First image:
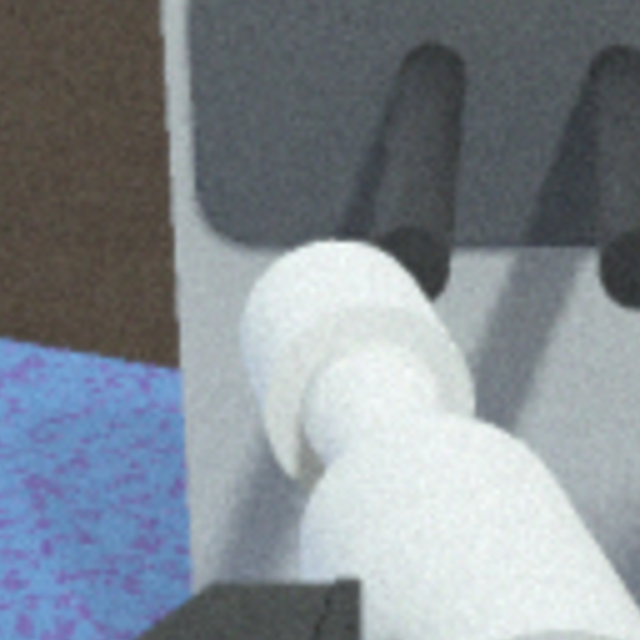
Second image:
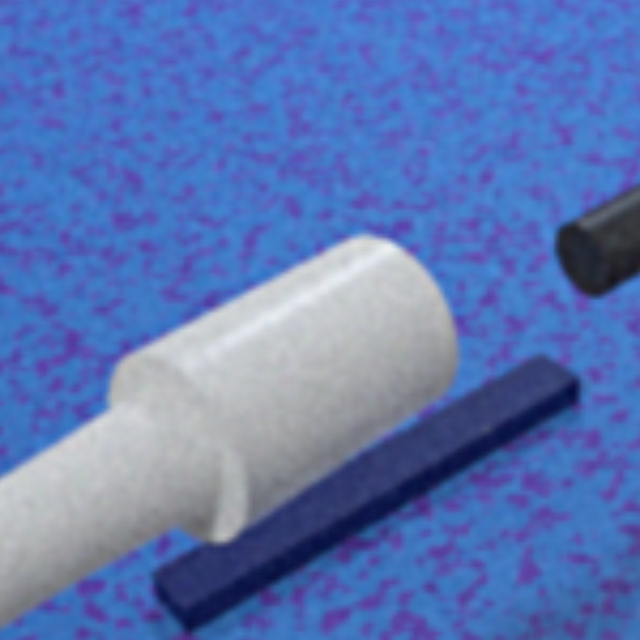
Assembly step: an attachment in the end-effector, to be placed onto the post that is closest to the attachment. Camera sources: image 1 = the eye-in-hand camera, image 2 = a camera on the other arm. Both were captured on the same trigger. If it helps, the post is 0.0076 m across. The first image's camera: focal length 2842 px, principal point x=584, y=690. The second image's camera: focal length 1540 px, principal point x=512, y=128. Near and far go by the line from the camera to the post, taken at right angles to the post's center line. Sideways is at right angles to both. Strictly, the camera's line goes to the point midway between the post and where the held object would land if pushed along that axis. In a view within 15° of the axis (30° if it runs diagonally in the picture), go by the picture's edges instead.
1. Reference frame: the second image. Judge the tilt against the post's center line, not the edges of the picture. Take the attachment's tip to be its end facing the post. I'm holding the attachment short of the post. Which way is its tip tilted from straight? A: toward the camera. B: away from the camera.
B
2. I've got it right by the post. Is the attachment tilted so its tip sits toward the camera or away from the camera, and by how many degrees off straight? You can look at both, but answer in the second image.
Tip away from the camera, 11°
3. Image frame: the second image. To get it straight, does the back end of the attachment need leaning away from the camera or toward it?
Away from the camera
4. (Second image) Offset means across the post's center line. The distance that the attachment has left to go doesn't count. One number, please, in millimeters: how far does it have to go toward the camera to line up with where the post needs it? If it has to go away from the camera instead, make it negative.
+3.9 mm
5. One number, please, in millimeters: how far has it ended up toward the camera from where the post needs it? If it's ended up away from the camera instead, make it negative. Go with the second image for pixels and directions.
-3.9 mm
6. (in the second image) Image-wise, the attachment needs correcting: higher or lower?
Lower
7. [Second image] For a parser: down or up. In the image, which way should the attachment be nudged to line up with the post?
down
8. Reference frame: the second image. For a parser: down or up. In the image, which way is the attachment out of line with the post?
up
